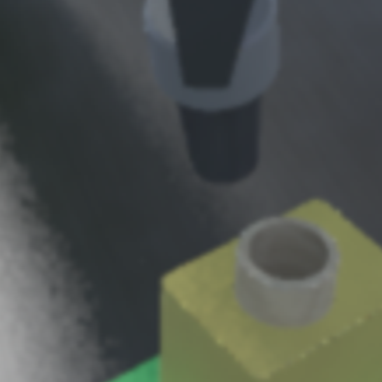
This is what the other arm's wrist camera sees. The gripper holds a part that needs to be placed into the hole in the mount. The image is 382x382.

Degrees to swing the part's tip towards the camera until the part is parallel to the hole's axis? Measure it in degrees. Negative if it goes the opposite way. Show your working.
Tip at (224, 157)
20 mm back along its center line: (218, 93)
If it were straight, that would be at (229, 79)
The difference has a component of 12.6 px closer to the camera
At about 3.1 px/mm, that's 12.6 / 3.1 = 4.1 mm
Its back end leans asin(4.1 / 20) = 12° that way, so its tip points farther from the camera
=> 12

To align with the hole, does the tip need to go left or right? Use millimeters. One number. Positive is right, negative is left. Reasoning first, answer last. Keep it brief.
Tip at (224, 157), hole at (288, 250)
Gap along the axis ≈ 26.0 mm
Pushed straight in, it lands at (218, 247)
Its miss has a component of 69.7 px left
Scale that way ≈ 4.59 px/mm
Offset = 69.7 / 4.59 = 15.2 mm
=> 15.2

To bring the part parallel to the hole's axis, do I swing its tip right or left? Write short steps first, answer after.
Tip at (224, 157)
20 mm back along its center line: (218, 93)
If it were straight, that would be at (229, 79)
The difference has a component of 9.6 px left
At about 5.12 px/mm, that's 9.6 / 5.12 = 1.9 mm
Its back end leans asin(1.9 / 20) = 5° that way, so its tip points right
=> Left
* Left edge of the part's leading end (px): (190, 155)
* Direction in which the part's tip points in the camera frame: [0.12, 0.65, 0.75]
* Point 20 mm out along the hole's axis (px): (296, 182)
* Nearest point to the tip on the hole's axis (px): (298, 160)
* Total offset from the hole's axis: 15.2 mm
